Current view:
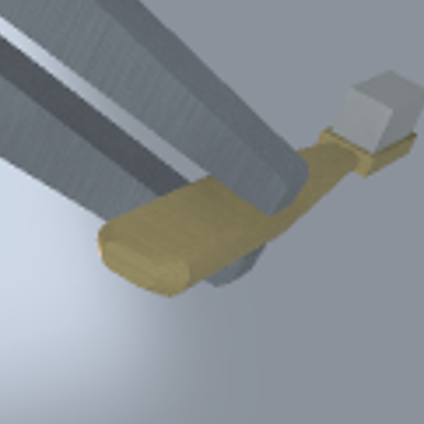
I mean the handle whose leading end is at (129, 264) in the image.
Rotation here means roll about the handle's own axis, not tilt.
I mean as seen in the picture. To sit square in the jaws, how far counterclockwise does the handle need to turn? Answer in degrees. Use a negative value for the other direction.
-8
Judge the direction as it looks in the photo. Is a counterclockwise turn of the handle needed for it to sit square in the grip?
no
